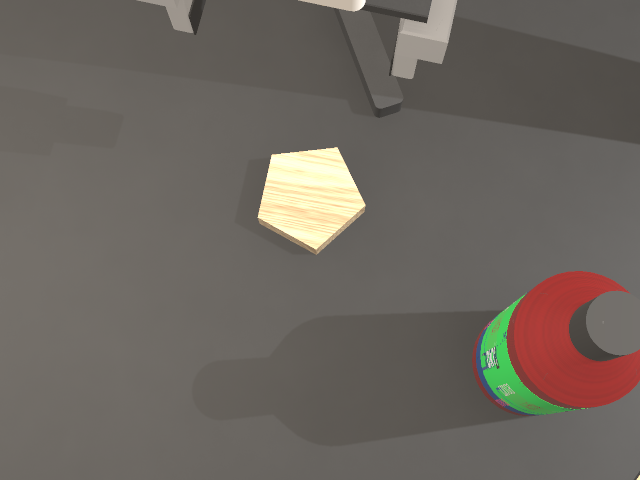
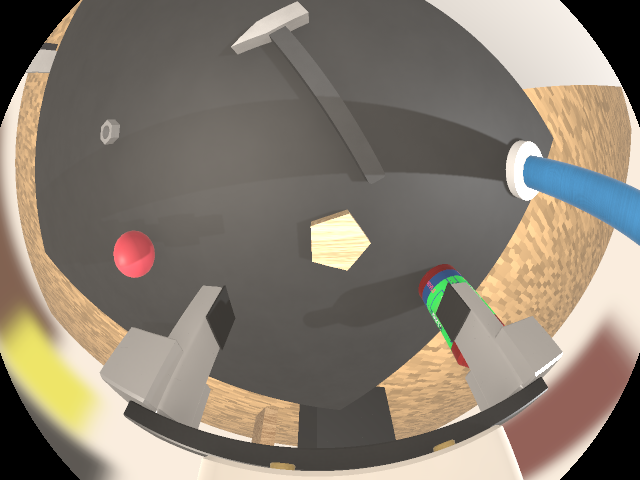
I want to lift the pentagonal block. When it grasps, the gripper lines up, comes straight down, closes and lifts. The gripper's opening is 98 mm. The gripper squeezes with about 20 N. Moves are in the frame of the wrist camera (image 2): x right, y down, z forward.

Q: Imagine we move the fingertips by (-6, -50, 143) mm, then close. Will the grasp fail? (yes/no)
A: yes
